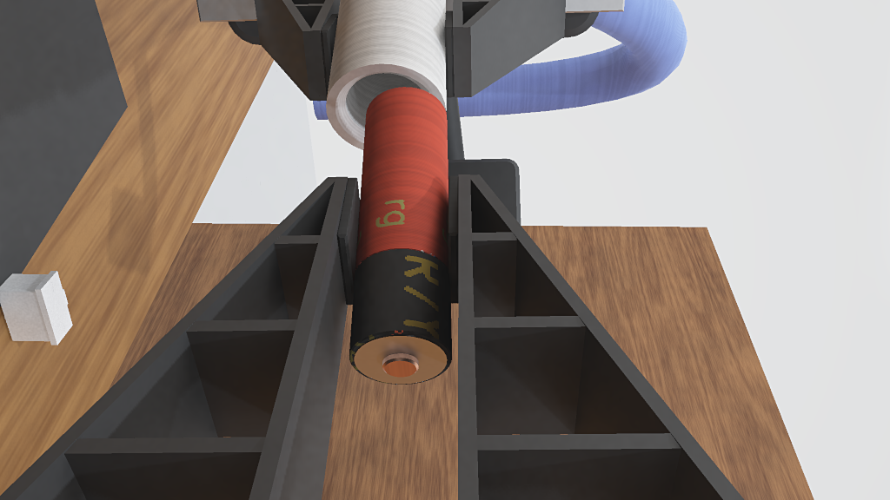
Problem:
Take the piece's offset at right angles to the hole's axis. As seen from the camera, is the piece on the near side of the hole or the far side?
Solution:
near

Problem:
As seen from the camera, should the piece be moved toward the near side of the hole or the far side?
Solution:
far

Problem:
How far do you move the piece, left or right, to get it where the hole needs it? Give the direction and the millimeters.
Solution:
3.7 mm left

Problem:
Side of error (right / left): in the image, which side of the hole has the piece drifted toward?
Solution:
Right

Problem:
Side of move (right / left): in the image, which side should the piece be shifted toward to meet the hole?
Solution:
Left
